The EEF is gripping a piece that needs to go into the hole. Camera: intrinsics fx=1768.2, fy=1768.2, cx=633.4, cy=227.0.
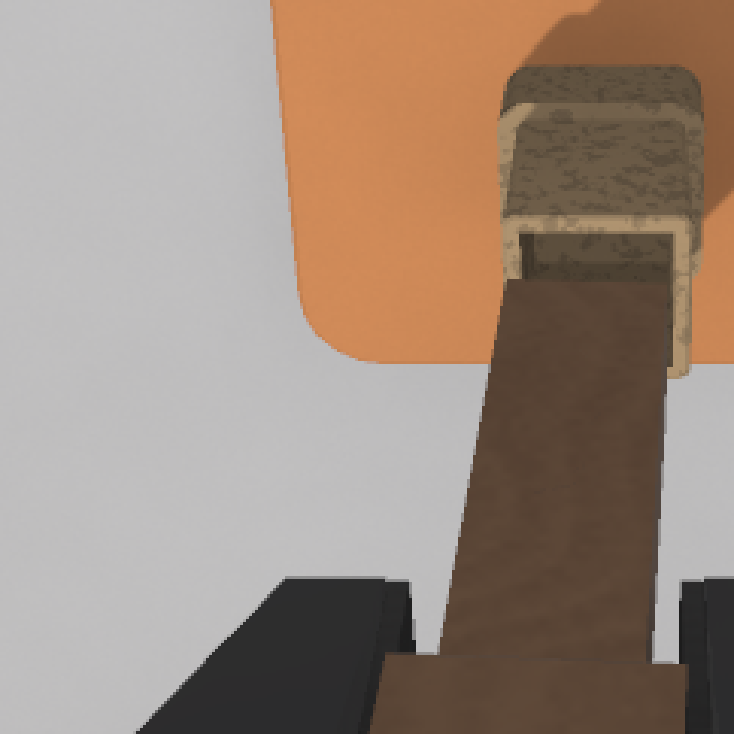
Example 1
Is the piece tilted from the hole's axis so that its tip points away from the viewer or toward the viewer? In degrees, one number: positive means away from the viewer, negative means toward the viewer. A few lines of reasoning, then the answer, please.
If it were straight, the piece would be seen about 30° from end-on
It's seen about 39° from end-on
Its rear end leans 39 - 30 = 9° away from the viewer, so its tip points toward the viewer
Final answer: -9
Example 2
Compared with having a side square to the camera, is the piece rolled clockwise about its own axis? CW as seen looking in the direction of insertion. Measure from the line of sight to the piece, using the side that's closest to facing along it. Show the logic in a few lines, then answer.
Across its tip, its midline runs from [522, 335] to [656, 339]
Square to the camera, that would run from [522, 330] to [655, 345]
So it's rolled about 6° anticlockwise
Final answer: No
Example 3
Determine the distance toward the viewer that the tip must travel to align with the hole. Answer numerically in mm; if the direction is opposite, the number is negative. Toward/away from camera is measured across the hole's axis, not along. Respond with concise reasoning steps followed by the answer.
Tip at [589, 337], hole at [597, 300]
Gap along the axis ≈ 23.4 mm
Pushed straight in, it lands at [594, 217]
Its miss has a component of 83.0 px toward the viewer
Scale that way ≈ 9.01 px/mm
Offset = 83.0 / 9.01 = 9.2 mm
Final answer: -9.2
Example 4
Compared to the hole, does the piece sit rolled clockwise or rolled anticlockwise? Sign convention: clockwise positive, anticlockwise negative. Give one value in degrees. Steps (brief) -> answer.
Across its tip, its midline runs from [522, 335] to [656, 339]
Matched to the hole, that would run from [522, 335] to [656, 339]
So it's rolled about 0°
Final answer: 0
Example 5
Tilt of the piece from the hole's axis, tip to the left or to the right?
Right
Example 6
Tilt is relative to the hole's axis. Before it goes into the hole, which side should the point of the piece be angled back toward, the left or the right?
It should be angled back toward the left.
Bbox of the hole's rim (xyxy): [518, 232, 675, 366]
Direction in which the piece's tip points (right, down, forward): [0.05, -0.57, 0.82]
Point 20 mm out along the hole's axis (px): [593, 408]
